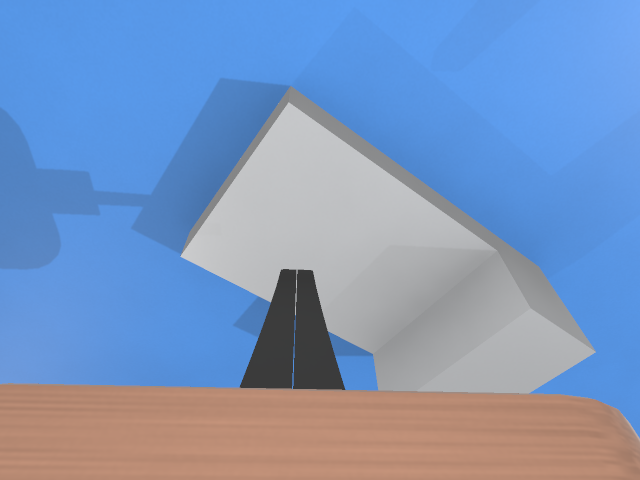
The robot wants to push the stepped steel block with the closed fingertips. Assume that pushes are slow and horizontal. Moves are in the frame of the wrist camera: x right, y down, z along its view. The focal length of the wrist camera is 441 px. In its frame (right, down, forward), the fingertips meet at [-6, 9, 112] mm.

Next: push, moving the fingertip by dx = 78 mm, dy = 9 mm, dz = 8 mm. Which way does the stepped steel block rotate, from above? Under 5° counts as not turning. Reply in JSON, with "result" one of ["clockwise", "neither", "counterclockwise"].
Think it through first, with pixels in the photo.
The push goes from [296, 274] to [583, 303].
In the photo, it goes mostly right.
The center of mass is at [406, 292]. Projected to the push's height, it's at [417, 335].
The push's line passes above the center of mass.
Pushing right, above the center of mass, turns it clockwise.
Answer: {"result": "clockwise"}
